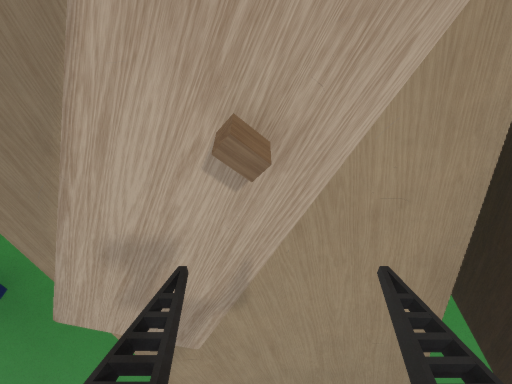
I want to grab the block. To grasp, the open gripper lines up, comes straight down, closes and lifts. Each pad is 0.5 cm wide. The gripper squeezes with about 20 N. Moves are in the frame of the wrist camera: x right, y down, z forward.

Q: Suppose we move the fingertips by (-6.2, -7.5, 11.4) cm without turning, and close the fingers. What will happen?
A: A finger hits the block on the way in.

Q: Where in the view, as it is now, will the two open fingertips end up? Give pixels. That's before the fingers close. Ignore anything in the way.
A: (144, 146) and (249, 146)

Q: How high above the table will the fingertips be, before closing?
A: 1.2 cm

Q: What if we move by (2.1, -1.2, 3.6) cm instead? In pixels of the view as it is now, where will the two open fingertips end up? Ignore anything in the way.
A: (236, 233) and (388, 233)
